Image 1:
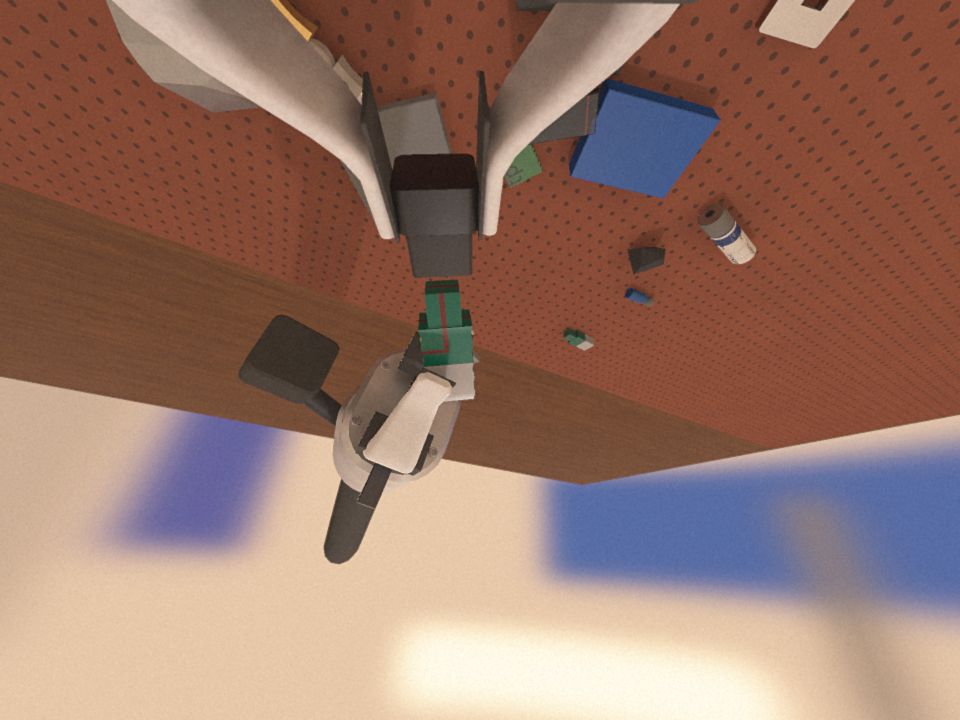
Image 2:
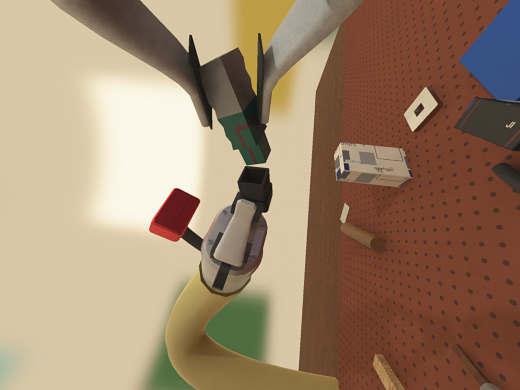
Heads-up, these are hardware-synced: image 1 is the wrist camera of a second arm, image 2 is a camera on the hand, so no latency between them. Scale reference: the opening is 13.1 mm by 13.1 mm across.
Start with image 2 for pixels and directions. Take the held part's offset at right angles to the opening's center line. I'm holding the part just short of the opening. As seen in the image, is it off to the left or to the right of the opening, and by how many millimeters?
To the right, 4.4 mm

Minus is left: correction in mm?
-4.4 mm

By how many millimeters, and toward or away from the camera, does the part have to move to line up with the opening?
2.9 mm away from the camera.

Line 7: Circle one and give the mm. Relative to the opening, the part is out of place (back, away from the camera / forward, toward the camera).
Forward, toward the camera, 2.9 mm

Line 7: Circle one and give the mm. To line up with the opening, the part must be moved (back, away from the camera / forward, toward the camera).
Back, away from the camera, 2.9 mm

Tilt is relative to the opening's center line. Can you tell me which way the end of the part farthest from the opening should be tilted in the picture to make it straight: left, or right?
Right

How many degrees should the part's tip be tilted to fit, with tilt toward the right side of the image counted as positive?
-15°

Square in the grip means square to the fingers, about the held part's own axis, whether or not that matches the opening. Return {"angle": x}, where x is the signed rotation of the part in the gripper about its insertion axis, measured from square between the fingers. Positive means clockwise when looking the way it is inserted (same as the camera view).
{"angle": 24}

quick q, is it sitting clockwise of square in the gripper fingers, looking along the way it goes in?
yes

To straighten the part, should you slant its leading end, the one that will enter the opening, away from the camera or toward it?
away

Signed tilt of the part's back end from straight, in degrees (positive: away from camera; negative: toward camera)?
+6°

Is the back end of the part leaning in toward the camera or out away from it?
away
